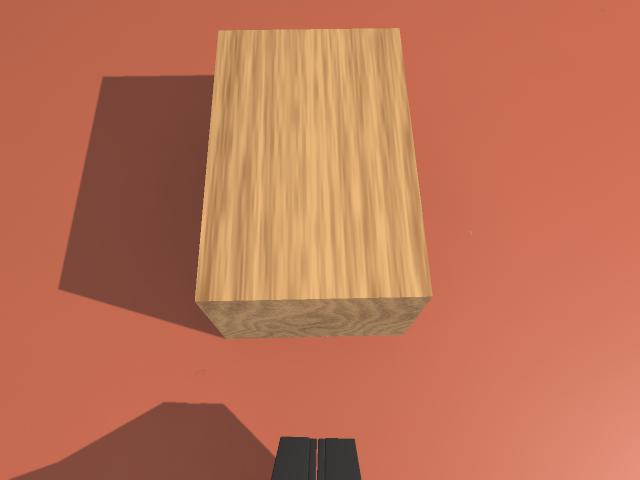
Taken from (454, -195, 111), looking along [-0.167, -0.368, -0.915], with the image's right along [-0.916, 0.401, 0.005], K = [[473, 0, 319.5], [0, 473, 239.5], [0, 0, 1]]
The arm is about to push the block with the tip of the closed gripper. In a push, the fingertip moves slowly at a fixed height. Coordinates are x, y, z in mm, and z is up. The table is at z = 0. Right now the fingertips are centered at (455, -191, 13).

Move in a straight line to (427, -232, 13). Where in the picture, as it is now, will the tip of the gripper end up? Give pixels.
(360, 235)

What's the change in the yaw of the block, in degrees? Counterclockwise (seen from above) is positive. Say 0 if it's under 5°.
9
